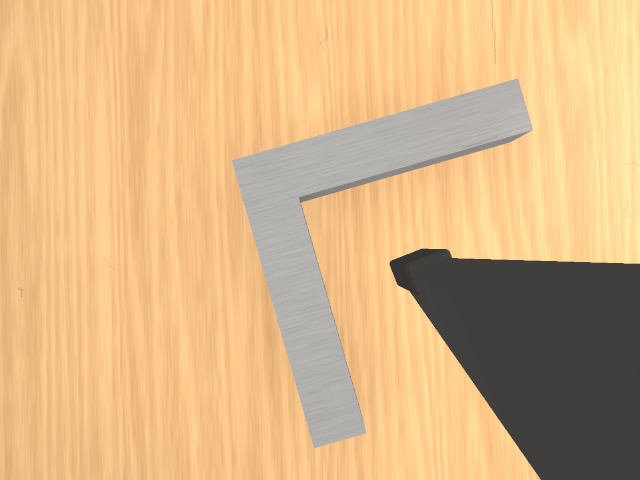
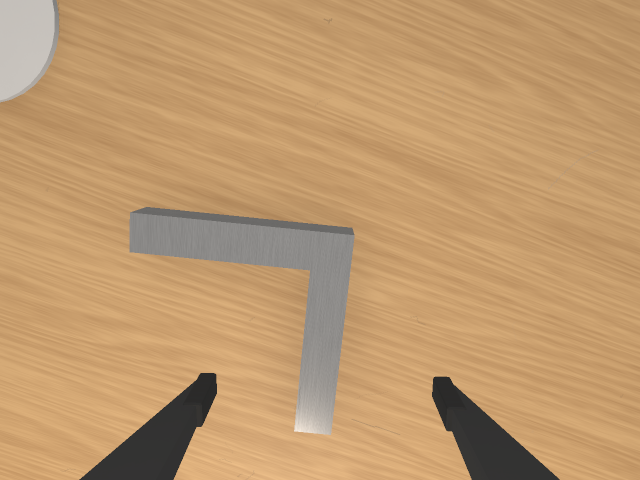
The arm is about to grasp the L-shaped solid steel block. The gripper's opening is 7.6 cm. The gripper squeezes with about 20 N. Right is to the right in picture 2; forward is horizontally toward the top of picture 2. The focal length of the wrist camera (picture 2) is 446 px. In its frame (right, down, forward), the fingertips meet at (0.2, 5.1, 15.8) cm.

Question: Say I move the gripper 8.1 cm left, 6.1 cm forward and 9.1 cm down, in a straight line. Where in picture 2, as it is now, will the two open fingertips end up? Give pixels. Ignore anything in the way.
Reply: (100, 186) and (243, 188)

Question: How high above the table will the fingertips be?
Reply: 1.7 cm

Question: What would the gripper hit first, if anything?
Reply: Nothing
